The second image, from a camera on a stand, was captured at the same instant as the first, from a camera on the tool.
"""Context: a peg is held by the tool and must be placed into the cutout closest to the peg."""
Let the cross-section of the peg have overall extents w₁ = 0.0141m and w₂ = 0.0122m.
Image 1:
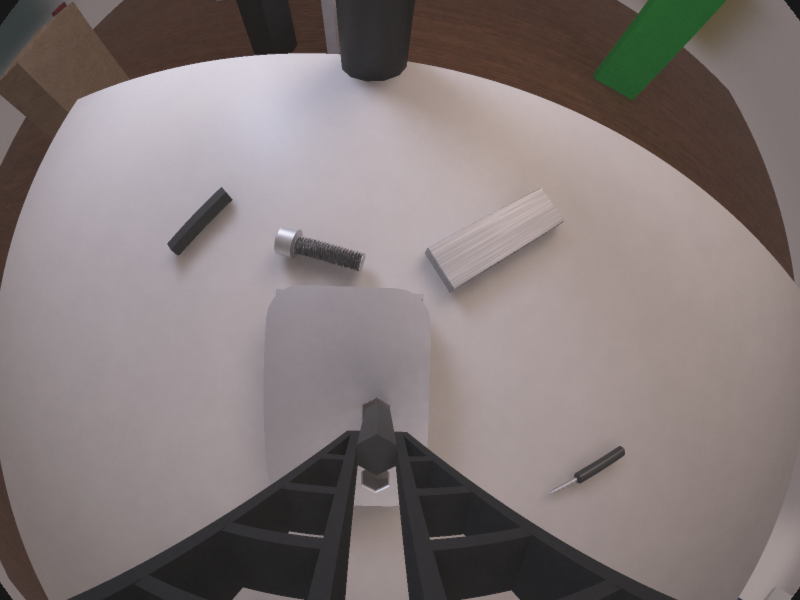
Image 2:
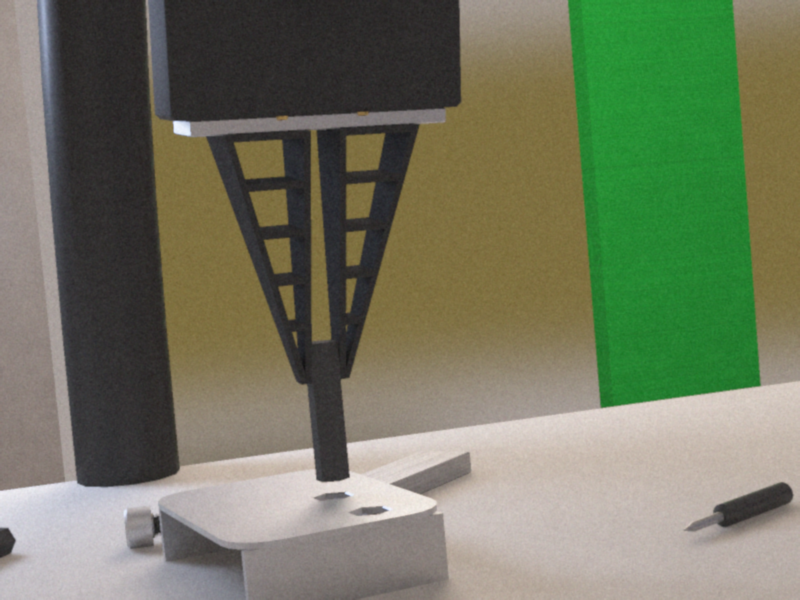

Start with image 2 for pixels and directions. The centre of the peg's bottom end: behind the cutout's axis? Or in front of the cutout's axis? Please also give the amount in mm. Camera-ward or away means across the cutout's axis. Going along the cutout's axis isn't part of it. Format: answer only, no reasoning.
Behind, 0.4 mm

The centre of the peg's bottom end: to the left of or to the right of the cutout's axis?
Right
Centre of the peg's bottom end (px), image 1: (377, 416)
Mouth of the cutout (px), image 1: (376, 413)
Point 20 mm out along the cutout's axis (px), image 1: (375, 422)
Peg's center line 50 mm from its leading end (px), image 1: (376, 448)
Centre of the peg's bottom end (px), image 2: (333, 478)
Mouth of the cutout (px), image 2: (333, 496)
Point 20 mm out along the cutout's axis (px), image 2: (328, 448)
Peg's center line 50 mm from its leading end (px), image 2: (321, 358)
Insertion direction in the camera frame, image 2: [0.09, 0.99, 0.06]
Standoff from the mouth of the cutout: 7.1 mm
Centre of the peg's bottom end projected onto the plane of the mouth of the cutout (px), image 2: (334, 496)
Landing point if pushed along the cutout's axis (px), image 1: (377, 413)
